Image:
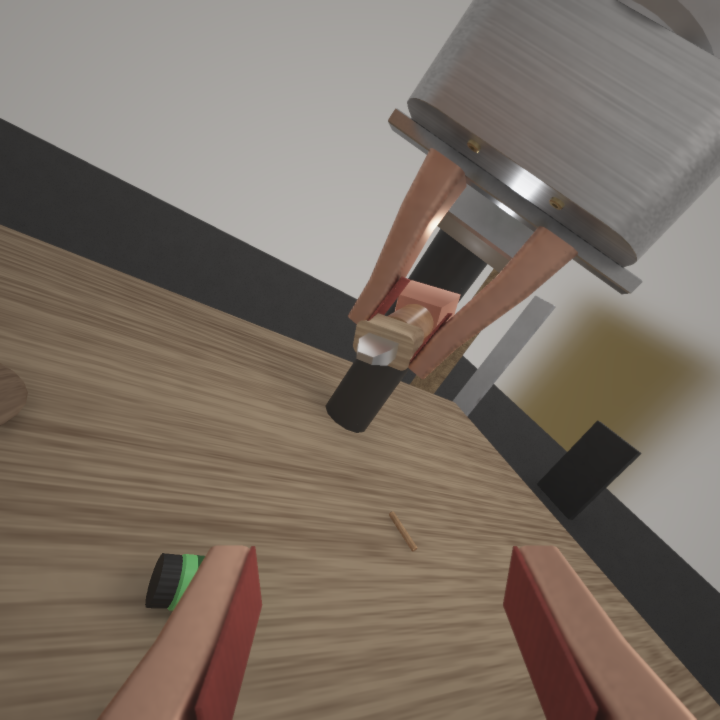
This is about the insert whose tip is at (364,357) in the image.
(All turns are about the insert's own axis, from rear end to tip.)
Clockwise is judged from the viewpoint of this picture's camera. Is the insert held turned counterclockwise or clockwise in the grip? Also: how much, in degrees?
Counterclockwise, 21°
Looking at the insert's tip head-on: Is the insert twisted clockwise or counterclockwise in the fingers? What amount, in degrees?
Counterclockwise, 21°
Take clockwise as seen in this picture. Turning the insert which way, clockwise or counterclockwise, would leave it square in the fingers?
Clockwise
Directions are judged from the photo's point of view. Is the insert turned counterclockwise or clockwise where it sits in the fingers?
Counterclockwise
